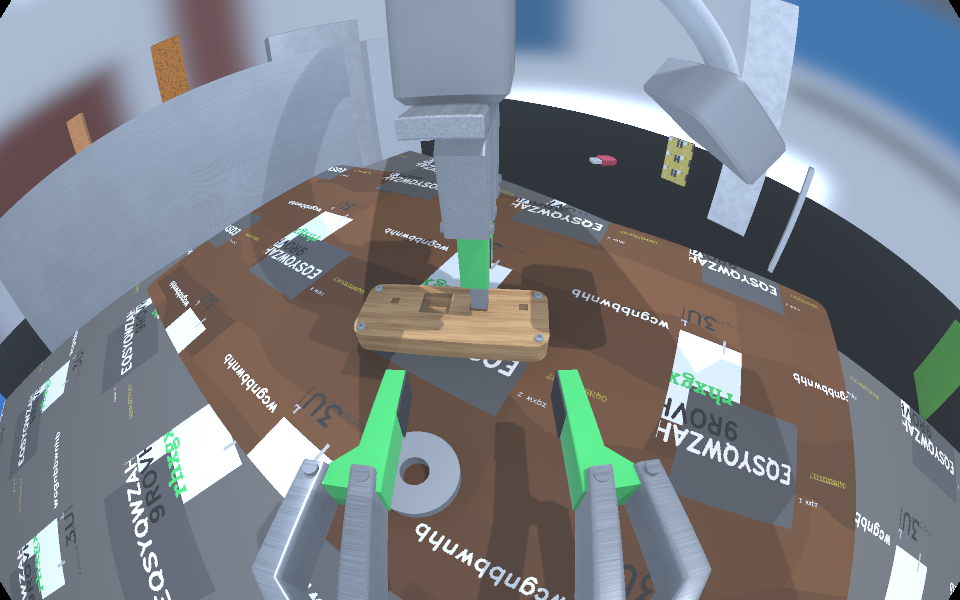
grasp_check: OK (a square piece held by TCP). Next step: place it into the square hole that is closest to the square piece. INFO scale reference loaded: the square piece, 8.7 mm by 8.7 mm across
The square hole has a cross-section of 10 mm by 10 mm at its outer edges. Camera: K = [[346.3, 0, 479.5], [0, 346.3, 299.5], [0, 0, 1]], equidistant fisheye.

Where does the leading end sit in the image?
(479, 303)
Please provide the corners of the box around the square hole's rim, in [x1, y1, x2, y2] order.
[469, 298, 488, 311]
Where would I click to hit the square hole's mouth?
(479, 304)
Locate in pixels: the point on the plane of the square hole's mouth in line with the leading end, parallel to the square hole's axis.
(480, 304)
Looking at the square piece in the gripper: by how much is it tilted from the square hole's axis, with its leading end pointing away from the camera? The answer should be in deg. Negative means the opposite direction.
0
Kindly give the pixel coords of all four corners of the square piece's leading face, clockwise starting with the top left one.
(473, 297), (488, 298), (487, 309), (471, 308)
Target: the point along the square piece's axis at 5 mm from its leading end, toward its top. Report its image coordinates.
(479, 296)
